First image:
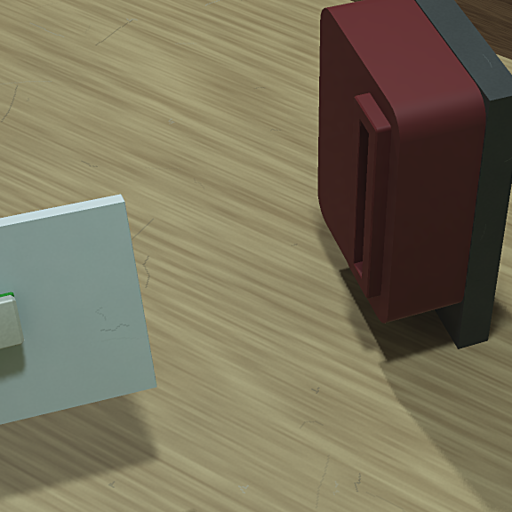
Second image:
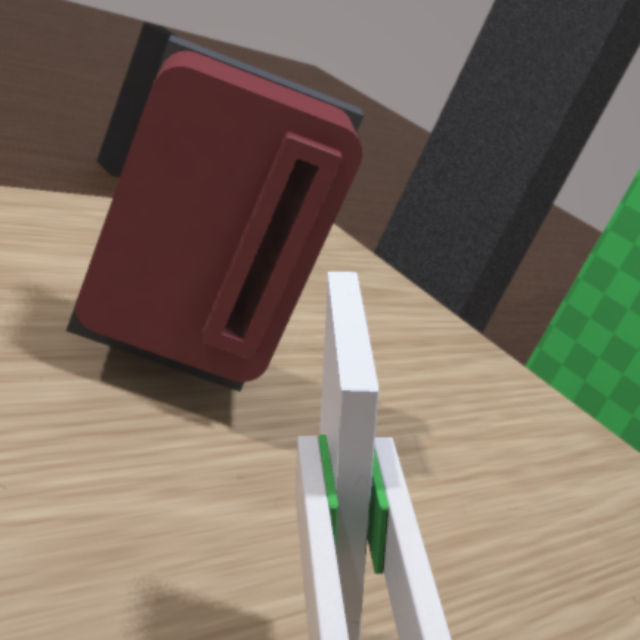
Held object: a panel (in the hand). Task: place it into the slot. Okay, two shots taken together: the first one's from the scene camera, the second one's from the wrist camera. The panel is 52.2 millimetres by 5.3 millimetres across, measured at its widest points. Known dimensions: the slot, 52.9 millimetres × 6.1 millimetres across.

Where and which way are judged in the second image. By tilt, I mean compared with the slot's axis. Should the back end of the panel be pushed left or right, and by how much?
Right, 2°
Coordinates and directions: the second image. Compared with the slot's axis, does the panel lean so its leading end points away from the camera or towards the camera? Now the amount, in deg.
1 degree away
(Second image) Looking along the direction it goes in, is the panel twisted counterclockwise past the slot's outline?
Yes.
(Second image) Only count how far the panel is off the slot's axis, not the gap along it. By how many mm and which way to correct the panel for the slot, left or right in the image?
11 mm left
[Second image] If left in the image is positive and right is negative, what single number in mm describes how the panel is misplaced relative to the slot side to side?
-11 mm
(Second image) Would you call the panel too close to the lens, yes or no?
No
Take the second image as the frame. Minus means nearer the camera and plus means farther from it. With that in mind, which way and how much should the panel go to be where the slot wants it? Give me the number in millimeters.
-6 mm
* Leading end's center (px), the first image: (139, 293)
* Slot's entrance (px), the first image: (360, 202)
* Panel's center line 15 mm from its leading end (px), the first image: (80, 306)
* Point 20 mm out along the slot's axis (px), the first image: (291, 219)
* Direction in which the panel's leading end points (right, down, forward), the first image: [0.94, -0.21, 0.26]
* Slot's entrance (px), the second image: (268, 253)
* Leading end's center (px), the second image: (335, 393)
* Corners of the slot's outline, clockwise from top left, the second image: (297, 158), (319, 167), (242, 341), (222, 333)
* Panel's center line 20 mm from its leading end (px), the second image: (340, 447)
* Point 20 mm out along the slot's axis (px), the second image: (270, 283)
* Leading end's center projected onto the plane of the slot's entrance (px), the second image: (313, 270)
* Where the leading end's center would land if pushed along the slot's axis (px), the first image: (378, 232)
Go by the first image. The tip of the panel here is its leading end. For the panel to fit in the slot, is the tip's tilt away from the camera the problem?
No
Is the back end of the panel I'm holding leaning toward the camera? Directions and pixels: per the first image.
No.
